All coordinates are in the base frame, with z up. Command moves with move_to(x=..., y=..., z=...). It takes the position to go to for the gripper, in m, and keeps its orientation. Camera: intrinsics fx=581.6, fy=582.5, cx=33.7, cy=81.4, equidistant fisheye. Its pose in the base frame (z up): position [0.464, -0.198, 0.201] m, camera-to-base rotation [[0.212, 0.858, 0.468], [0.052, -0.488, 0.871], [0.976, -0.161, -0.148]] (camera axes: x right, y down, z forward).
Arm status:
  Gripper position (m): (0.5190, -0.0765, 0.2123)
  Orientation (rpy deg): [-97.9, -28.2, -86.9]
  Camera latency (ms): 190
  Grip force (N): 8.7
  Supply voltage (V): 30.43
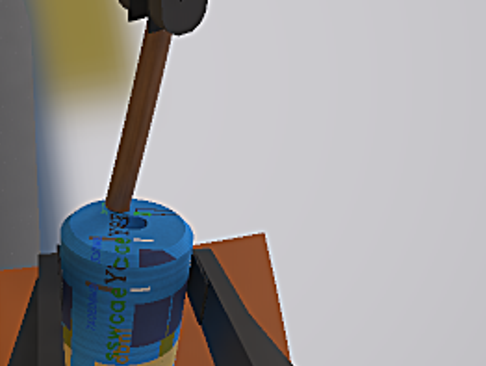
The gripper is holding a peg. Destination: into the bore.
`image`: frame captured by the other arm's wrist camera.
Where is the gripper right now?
(0.5190, -0.0765, 0.2123)
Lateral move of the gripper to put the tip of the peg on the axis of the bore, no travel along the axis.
move_to(x=0.5182, y=-0.0826, z=0.2162)
